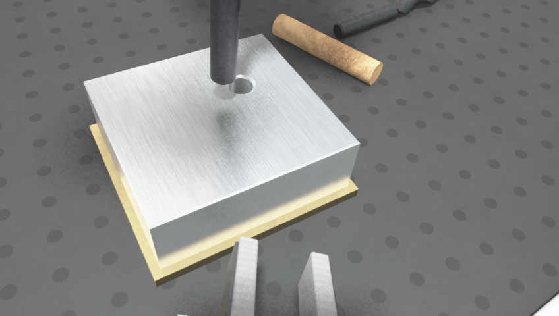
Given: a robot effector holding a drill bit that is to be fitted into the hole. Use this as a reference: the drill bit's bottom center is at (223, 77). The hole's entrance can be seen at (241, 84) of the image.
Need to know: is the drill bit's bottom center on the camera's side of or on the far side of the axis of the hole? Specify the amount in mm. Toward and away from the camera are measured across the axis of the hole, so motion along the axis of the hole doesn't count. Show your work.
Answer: Bottom at (223, 77), hole at (241, 84)
Gap along the axis ≈ 10.5 mm
Pushed straight in, it lands at (223, 98)
Its miss has a component of 14.1 px towards the camera
Scale that way ≈ 1.62 px/mm
Offset = 14.1 / 1.62 = 8.7 mm
Final answer: 8.7 mm to the camera's side

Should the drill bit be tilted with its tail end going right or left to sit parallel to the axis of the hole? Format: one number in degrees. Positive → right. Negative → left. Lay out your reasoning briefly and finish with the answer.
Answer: Bottom at (223, 77)
20 mm back along its center line: (224, 34)
If it were straight, that would be at (221, 33)
The difference has a component of 2.8 px right
At about 2.85 px/mm, that's 2.8 / 2.85 = 1.0 mm
Its tail end leans asin(1.0 / 20) = 3° that way, so its bottom points left
Final answer: -3

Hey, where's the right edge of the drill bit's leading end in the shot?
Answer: (233, 78)

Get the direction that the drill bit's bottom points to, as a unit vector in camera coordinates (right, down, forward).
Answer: [-0.12, 0.63, 0.77]
